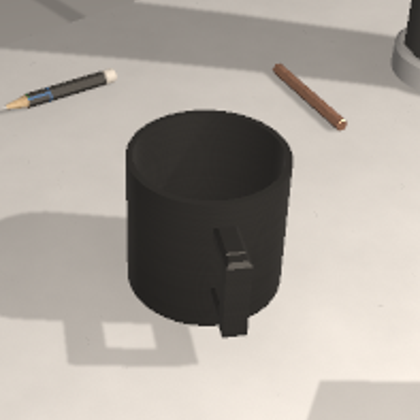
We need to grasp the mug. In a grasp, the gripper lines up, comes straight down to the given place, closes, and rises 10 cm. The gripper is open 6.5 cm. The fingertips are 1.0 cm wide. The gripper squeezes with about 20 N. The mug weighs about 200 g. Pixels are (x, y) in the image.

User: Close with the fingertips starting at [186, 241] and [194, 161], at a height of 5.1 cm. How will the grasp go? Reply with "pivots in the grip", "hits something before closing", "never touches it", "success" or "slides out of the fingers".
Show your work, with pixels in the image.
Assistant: Way in: a finger hits the mug at [197, 201].
Answer: hits something before closing
